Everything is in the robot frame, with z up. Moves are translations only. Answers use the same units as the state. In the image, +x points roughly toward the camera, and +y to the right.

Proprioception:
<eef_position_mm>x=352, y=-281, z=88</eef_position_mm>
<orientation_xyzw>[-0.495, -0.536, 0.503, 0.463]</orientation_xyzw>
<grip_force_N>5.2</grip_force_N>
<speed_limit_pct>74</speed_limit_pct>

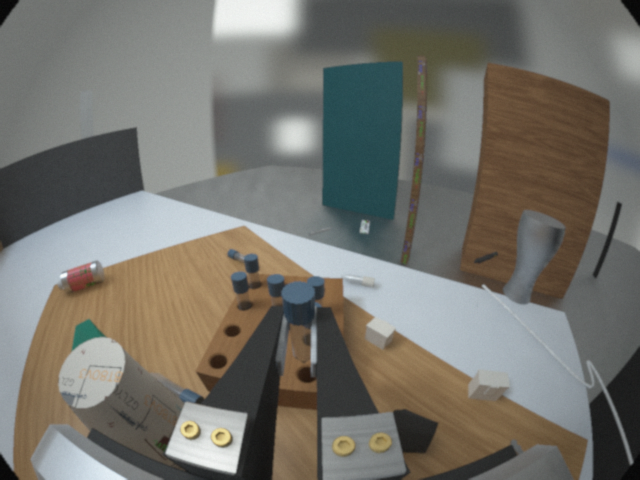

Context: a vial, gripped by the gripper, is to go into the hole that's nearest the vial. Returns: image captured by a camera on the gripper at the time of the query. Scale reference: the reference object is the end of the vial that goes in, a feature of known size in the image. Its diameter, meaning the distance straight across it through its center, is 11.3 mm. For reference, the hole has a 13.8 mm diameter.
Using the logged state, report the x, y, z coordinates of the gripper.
x=352, y=-281, z=88
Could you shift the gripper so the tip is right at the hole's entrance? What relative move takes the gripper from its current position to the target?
x=-5, y=1, z=-22
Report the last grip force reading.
5.2 N
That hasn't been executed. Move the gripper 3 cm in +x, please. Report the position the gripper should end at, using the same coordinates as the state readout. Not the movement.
x=382, y=-281, z=88
